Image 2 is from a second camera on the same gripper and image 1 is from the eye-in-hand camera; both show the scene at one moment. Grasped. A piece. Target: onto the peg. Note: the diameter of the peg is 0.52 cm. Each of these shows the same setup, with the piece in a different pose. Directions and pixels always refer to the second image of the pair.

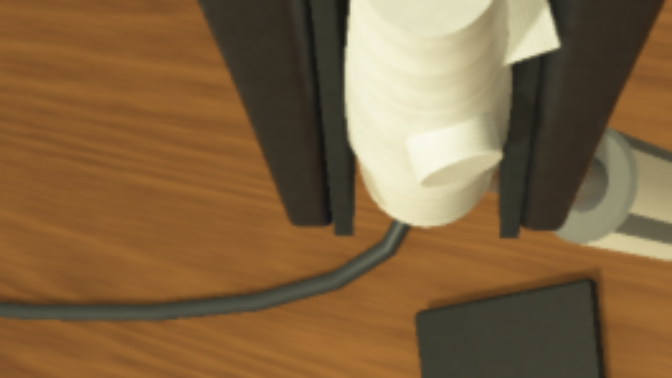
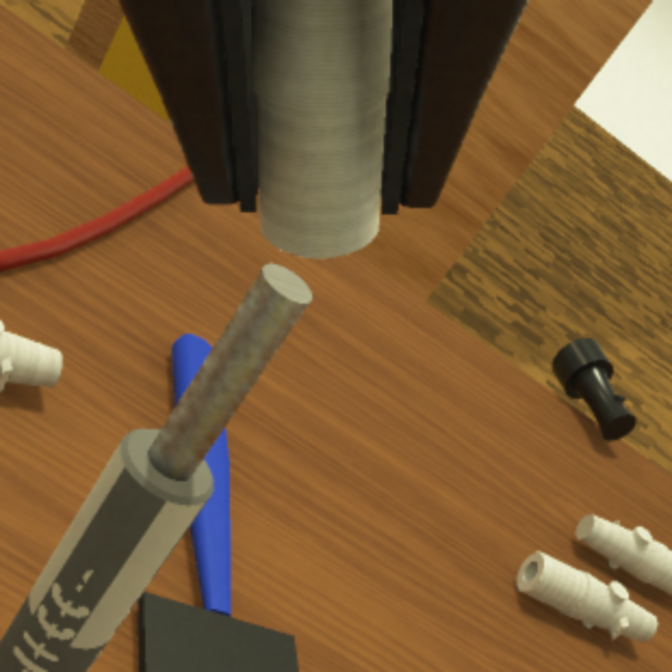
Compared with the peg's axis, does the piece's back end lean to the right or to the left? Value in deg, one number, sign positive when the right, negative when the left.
-28.1
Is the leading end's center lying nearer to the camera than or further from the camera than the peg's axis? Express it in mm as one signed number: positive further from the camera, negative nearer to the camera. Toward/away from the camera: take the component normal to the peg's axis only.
1.1
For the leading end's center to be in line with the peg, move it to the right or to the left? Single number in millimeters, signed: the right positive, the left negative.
0.4
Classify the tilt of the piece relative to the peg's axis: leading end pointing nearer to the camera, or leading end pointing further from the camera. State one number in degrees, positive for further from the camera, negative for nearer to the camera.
14.9
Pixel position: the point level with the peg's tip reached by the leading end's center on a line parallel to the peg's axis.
[286, 276]

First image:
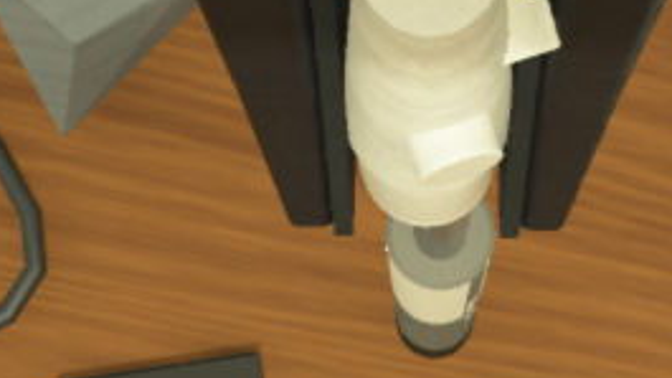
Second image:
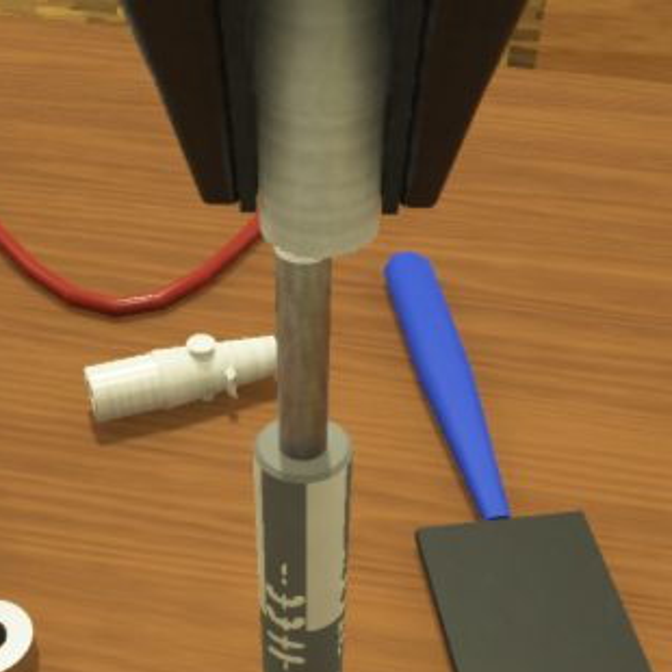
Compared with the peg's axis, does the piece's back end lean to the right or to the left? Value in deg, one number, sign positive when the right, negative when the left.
0.0
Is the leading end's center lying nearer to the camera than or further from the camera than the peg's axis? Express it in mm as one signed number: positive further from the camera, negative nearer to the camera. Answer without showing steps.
-0.5
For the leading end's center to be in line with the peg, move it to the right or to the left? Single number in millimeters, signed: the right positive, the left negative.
-1.4
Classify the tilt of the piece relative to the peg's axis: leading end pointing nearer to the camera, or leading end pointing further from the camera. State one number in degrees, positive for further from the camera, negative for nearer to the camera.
0.0
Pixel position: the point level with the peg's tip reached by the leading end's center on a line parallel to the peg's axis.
[318, 250]
